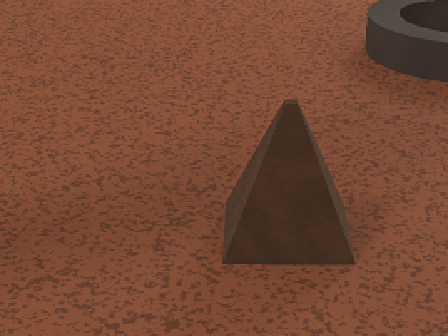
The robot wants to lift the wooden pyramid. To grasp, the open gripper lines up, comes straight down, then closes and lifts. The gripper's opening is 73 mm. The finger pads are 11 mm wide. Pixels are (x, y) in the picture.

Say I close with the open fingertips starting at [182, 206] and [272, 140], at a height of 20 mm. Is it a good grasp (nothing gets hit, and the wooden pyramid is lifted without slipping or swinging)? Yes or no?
No
